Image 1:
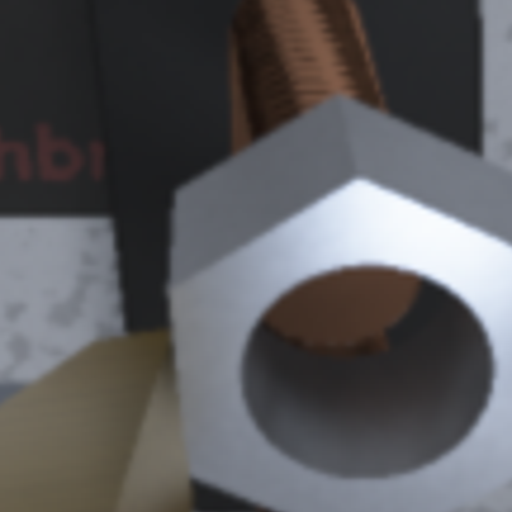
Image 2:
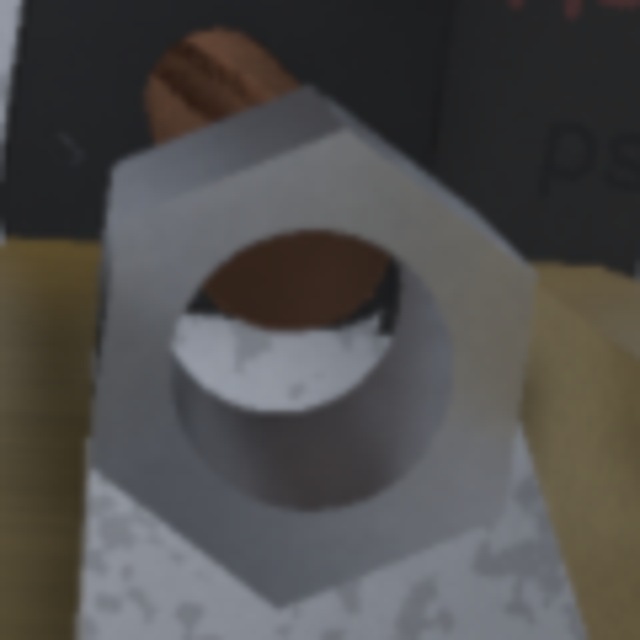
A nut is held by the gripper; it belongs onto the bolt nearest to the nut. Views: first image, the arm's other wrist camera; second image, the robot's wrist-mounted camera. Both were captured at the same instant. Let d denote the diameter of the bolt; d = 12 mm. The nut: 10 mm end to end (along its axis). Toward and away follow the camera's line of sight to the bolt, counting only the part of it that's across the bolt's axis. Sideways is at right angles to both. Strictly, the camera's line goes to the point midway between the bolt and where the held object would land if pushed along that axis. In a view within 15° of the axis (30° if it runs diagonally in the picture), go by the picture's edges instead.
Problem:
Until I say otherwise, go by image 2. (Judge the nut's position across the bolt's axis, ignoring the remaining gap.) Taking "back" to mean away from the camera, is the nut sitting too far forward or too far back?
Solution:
too far back
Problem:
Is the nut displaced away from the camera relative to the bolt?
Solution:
Yes
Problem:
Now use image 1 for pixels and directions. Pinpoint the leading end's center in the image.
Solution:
[346, 263]
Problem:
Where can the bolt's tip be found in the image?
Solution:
[331, 269]
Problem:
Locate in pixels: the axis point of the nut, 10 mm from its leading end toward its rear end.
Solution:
[366, 372]
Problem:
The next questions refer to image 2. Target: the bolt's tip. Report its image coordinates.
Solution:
[290, 231]
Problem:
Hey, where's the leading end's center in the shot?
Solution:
[280, 290]
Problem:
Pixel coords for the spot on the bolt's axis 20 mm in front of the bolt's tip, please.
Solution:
[369, 375]
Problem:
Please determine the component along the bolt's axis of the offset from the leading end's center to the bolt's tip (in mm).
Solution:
3.0 mm
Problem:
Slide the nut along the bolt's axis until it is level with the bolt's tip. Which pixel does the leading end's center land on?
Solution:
[271, 272]
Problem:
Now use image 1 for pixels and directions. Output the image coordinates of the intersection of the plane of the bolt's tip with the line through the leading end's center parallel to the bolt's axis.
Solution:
[341, 235]
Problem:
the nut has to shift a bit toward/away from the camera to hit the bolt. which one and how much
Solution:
away, 2.3 mm
